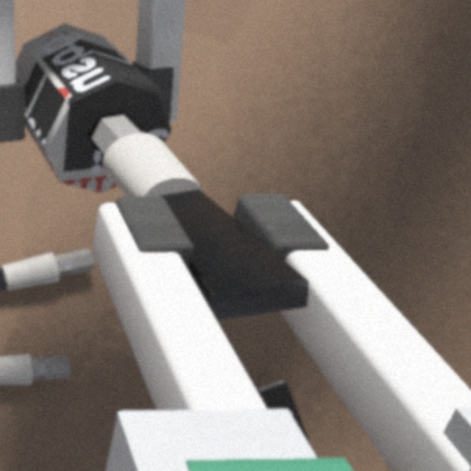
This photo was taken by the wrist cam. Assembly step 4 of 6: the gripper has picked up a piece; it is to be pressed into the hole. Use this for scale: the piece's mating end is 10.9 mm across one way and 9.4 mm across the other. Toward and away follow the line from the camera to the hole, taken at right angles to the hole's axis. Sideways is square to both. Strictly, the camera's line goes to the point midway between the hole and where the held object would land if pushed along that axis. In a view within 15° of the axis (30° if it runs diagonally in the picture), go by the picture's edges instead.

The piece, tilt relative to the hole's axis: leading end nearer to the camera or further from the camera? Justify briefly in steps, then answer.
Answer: If it were straight, the piece would be seen about 35° from end-on
It's seen about 24° from end-on
Its tail end leans 35 - 24 = 11° nearer to the camera, so its leading end points further from the camera
=> further

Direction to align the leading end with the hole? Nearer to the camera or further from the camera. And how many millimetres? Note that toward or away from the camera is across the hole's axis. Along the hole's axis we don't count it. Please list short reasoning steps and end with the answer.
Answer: Leading end at [113, 134], hole at [109, 132]
Gap along the axis ≈ 2.8 mm
Pushed straight in, it lands at [109, 129]
Its miss has a component of 2.4 px nearer to the camera
Scale that way ≈ 3.16 px/mm
Offset = 2.4 / 3.16 = 0.8 mm
=> further, 0.8 mm
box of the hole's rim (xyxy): [87, 112, 131, 151]
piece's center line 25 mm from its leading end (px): [142, 167]
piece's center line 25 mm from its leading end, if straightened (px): [153, 183]
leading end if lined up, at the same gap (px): [113, 136]
